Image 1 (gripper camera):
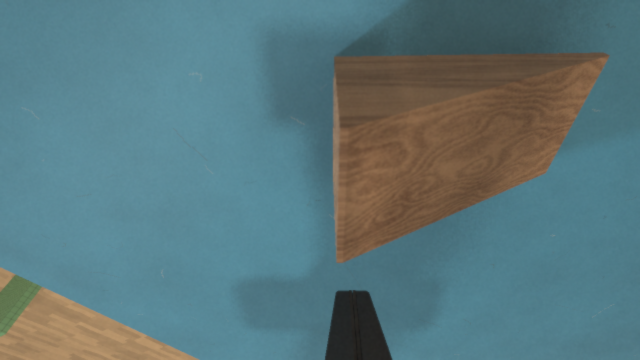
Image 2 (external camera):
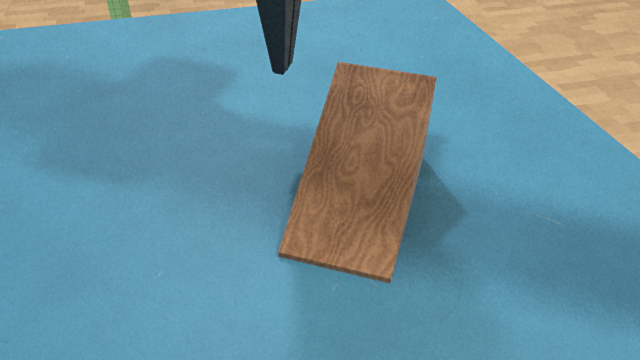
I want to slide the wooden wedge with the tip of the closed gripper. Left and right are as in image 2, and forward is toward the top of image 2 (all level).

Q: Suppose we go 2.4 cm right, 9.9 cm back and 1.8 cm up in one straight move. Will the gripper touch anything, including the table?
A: No
